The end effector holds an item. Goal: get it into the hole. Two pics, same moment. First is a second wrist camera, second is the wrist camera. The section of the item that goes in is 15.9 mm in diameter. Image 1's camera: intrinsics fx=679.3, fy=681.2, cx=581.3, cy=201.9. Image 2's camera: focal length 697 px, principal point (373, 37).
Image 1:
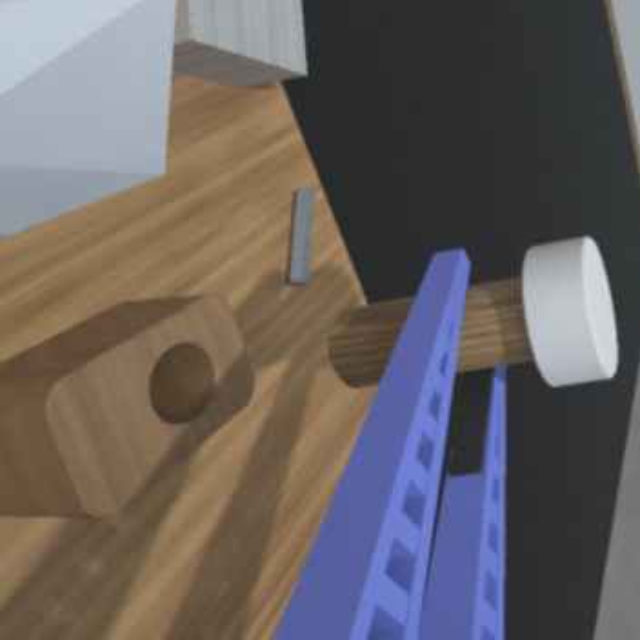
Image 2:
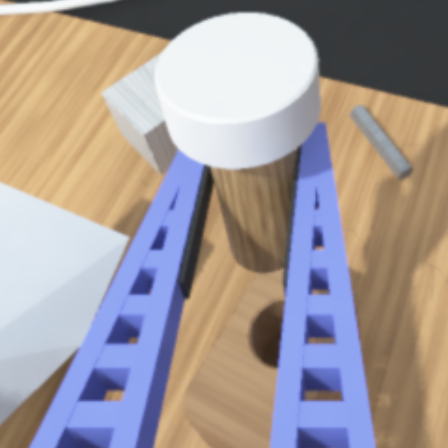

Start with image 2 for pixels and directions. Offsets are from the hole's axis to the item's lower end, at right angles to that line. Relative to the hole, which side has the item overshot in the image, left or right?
Right
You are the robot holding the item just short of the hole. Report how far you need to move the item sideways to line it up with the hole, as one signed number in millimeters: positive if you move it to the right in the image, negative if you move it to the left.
-1.9 mm
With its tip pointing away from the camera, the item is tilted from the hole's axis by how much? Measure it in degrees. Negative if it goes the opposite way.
-7
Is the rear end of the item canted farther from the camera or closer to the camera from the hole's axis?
farther
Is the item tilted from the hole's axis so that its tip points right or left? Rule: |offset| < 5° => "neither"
neither
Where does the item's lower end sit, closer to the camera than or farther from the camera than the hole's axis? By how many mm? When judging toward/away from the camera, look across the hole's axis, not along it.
farther, 5.8 mm
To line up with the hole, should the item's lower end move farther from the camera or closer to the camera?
closer
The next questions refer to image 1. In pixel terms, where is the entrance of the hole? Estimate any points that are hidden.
(186, 383)
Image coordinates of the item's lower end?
(346, 349)
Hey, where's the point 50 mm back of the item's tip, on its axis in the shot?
(588, 307)
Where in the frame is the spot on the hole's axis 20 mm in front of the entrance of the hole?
(266, 379)
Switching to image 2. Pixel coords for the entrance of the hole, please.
(283, 331)
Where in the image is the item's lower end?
(268, 243)
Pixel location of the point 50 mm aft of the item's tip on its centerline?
(239, 73)
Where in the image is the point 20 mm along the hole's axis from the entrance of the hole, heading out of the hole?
(274, 300)
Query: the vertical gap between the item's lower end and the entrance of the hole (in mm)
35.7 mm
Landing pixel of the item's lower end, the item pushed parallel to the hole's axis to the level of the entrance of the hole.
(284, 306)
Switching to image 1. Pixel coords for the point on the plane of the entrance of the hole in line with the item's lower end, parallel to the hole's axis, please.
(201, 357)
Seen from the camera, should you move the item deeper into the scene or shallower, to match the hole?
Shallower
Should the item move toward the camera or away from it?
toward
